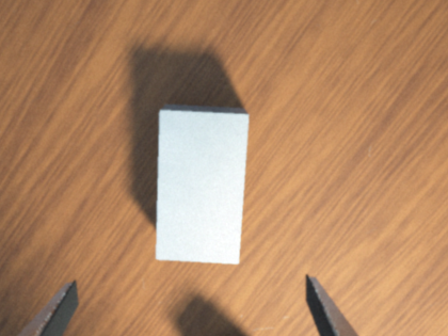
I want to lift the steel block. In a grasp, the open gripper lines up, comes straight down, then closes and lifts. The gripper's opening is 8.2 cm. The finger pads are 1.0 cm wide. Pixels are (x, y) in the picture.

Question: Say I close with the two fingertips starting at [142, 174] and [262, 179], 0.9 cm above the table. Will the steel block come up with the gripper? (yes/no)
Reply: yes
